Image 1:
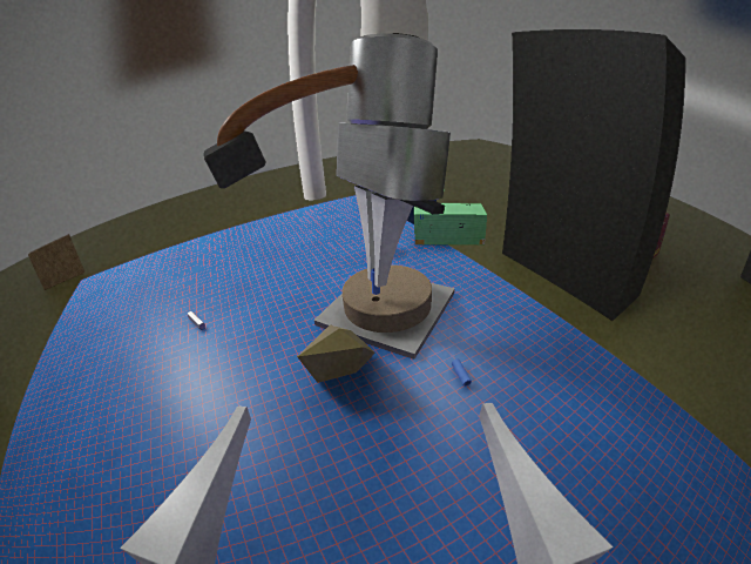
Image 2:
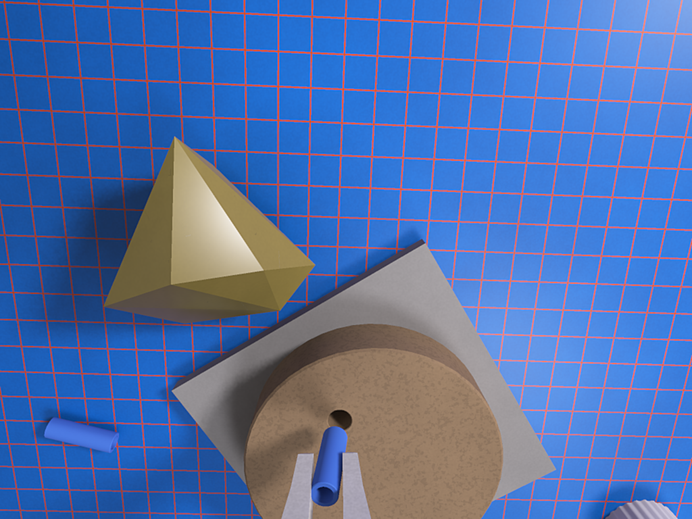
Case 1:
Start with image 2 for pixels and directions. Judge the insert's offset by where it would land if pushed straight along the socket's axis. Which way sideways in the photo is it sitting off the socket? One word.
left

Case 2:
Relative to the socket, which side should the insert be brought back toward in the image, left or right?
Right

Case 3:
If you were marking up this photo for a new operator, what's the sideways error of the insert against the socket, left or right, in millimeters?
Left, 1 mm

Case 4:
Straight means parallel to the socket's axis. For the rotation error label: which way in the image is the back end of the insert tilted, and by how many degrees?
Left, 6.2°
